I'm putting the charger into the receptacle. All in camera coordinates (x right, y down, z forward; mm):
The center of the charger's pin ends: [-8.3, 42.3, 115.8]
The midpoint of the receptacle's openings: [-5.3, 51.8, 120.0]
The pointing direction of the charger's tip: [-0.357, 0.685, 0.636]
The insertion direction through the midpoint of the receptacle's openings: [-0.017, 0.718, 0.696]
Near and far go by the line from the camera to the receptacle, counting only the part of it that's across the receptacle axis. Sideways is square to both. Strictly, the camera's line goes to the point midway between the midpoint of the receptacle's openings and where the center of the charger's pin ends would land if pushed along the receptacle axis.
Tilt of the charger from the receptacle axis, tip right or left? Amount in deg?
19.9 deg left
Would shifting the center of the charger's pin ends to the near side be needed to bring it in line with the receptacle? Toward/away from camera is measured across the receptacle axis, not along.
yes
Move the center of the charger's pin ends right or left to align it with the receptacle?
right
